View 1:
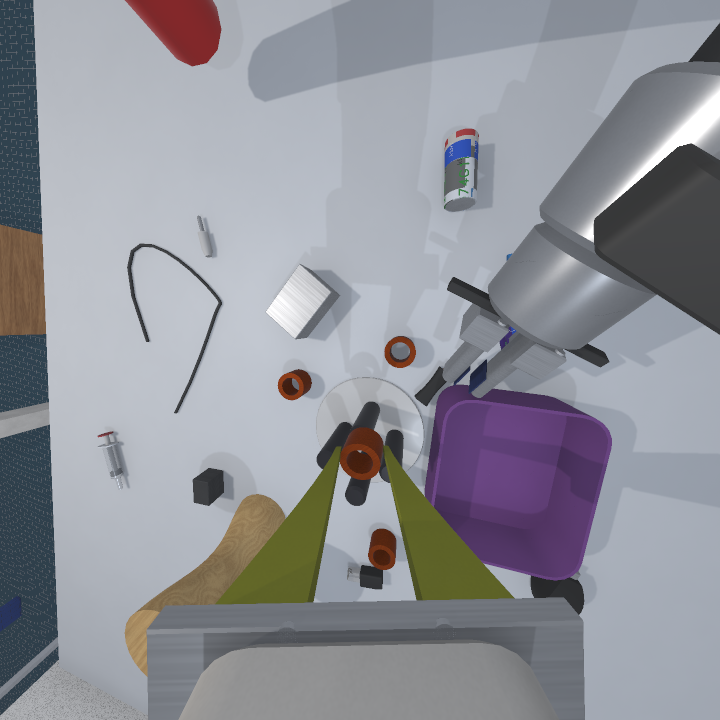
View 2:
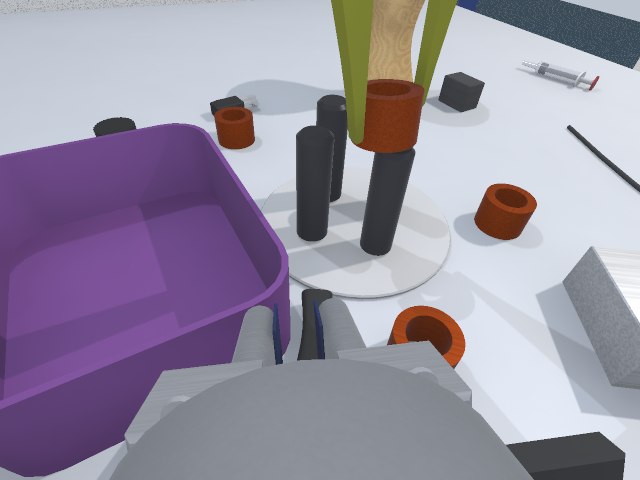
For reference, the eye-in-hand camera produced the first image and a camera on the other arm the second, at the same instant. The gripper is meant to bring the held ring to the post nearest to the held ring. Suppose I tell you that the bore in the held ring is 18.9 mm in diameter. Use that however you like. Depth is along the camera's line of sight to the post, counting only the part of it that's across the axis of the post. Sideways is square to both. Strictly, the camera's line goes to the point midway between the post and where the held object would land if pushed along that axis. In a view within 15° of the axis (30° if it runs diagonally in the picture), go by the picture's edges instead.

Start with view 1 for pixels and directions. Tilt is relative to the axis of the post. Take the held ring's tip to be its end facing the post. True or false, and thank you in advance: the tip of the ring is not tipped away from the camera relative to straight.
True

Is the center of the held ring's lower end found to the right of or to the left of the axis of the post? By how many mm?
Right, 6 mm

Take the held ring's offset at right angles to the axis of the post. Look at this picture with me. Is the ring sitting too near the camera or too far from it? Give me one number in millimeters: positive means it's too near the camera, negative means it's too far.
-1 mm
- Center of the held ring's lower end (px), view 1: (365, 443)
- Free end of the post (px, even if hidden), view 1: (359, 436)
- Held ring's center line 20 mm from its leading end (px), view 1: (359, 460)
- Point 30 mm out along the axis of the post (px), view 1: (350, 457)
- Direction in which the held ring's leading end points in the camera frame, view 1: [0.20, -0.25, 0.95]
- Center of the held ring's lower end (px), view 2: (383, 139)
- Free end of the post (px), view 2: (396, 146)
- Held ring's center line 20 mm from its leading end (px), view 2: (387, 92)
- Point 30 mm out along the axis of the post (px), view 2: (410, 77)
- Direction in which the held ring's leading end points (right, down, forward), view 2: [0.02, 0.78, 0.62]
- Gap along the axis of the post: 3 mm
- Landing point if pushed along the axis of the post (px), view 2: (382, 145)
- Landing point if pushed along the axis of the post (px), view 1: (366, 441)
